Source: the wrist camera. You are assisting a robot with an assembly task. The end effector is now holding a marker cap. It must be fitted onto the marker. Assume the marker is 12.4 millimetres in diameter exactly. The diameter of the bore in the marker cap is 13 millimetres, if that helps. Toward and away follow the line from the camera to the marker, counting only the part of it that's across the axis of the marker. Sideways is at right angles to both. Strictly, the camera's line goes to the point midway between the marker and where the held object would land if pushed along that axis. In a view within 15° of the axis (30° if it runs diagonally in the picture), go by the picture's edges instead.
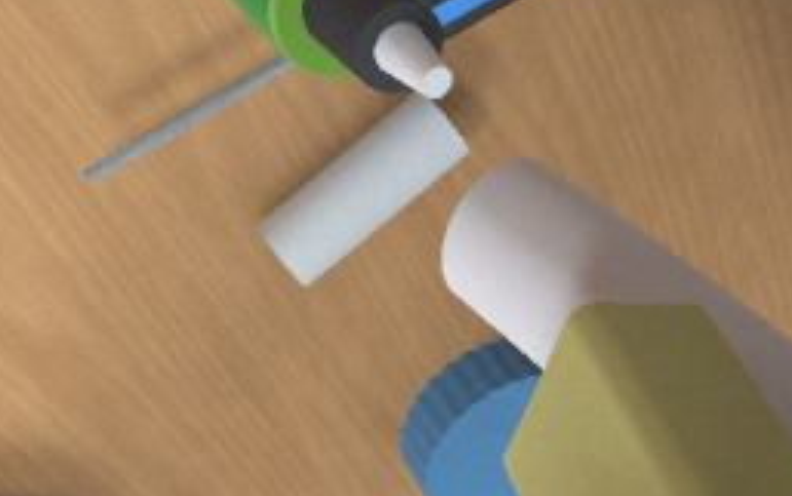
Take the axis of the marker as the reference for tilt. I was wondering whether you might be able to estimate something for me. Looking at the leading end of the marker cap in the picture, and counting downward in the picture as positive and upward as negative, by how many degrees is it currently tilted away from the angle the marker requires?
+9°
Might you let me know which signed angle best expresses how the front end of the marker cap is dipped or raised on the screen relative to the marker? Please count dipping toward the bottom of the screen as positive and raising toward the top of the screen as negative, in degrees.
+9°
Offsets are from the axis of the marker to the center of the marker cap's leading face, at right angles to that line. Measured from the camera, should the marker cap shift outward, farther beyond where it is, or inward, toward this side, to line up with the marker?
Inward
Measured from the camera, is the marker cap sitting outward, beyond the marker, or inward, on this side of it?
Outward
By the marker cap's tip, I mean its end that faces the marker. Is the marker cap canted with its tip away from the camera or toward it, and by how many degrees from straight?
Tip toward the camera, 4°
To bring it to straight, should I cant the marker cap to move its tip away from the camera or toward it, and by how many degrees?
Tip away from the camera, 4°
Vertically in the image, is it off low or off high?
Low
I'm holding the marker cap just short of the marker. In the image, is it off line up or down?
down
